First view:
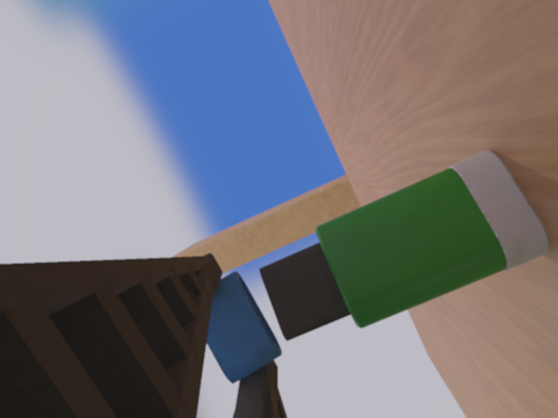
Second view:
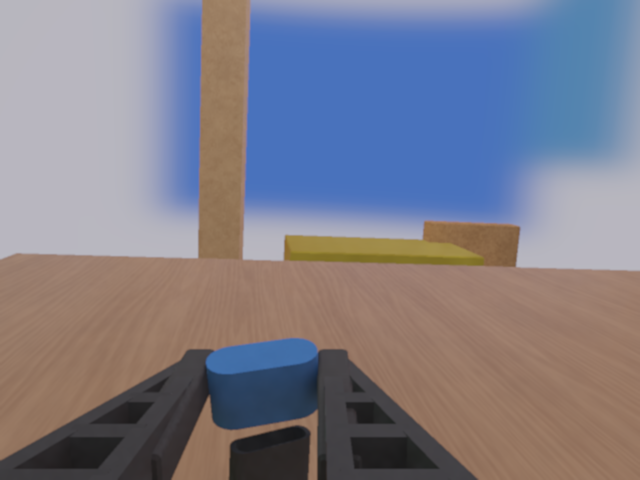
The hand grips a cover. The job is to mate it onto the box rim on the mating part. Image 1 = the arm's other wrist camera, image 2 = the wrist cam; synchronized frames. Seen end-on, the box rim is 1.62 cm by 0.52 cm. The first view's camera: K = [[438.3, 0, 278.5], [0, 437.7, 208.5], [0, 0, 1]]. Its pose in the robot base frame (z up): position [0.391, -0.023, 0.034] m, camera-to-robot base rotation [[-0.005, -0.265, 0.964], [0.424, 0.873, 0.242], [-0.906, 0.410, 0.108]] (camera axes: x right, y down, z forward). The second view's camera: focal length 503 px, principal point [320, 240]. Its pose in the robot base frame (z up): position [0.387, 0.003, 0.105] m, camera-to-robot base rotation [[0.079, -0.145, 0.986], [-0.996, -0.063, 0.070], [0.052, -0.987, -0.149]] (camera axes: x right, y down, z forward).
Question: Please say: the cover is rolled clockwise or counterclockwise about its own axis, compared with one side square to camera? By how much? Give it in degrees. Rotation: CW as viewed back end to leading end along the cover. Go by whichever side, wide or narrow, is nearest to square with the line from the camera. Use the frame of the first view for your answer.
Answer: 6 degrees clockwise
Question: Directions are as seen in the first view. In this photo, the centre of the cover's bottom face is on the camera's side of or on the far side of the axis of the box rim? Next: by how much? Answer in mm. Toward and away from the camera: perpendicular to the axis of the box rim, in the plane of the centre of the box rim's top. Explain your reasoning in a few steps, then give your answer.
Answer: The first view: leading end at [259, 311], box rim at [273, 303]
The second view: leading end at [266, 409], box rim at [271, 438]
Let g be the gap along the axis, d the offset away from the first view's camera, and s the offset downward in the first view
s ≈ 0.4 mm
In the first view it looks 3.6 mm out along the axis: 0.98 g - 0.2 d = 3.6
In the second view it looks 5.3 mm out along the axis: 0.86 g + 0.48 d - 0.14 s = 5.3
Solving: g = 4.4 mm, d = 3.4 mm
So: 3.4 mm to the far side
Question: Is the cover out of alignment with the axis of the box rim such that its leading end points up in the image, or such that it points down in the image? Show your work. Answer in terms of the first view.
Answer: Leading end at [259, 311]
10 mm back along its center line: [219, 335]
If it were straight, that would be at [218, 329]
The difference has a component of 5.8 px down in the image
At about 4.64 px/mm, that's 5.8 / 4.64 = 1.2 mm
Its back end leans asin(1.2 / 10) = 7° that way, so its leading end points up in the image
So: up
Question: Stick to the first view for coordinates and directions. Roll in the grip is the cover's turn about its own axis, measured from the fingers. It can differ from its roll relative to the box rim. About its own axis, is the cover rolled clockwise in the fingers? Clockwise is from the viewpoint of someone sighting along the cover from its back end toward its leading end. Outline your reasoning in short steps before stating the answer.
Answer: Across its leading end, its midline runs from [235, 270] to [282, 353]
Square in the fingers, that would run from [235, 272] to [282, 349]
So it's rolled about 14° counterclockwise
So: no
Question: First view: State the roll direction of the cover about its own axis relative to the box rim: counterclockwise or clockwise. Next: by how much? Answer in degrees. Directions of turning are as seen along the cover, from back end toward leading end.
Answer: 16 degrees clockwise
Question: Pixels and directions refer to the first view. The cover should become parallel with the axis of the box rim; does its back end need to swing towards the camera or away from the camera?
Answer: away
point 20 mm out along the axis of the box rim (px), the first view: [189, 339]
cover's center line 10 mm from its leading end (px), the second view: [263, 364]
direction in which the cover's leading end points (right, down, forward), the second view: [0.02, 0.95, 0.31]
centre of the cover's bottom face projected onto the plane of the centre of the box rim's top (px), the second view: [265, 430]
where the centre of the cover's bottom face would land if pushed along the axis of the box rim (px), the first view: [277, 304]
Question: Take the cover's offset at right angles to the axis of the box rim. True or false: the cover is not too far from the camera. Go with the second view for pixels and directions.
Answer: False
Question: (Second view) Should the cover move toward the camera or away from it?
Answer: toward
